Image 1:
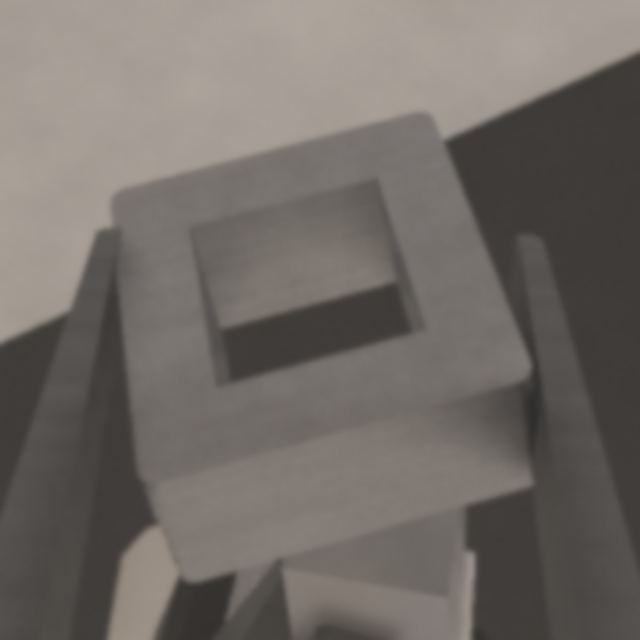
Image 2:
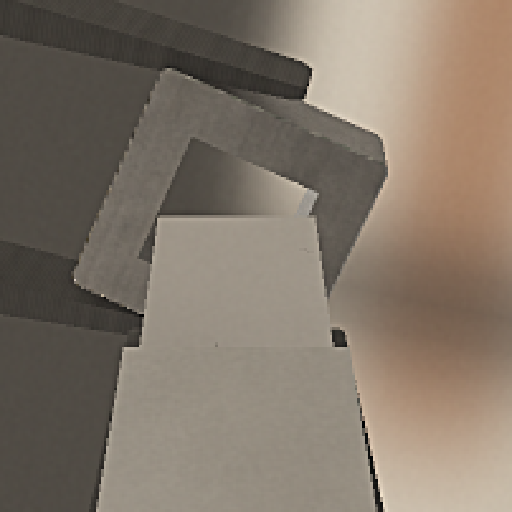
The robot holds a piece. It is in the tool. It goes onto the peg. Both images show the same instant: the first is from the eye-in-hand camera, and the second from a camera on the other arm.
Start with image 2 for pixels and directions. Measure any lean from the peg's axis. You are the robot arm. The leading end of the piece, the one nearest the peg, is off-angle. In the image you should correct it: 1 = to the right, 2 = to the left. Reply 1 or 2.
1
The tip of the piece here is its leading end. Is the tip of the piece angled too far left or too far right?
Too far left
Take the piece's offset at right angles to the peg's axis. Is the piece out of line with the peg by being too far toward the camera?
No
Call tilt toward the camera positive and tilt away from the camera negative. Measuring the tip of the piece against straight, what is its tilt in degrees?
+6.9°
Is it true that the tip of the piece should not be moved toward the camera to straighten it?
Yes
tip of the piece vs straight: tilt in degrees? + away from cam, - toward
-6.9°
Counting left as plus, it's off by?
1.2 mm
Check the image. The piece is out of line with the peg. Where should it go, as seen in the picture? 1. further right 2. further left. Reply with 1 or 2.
1
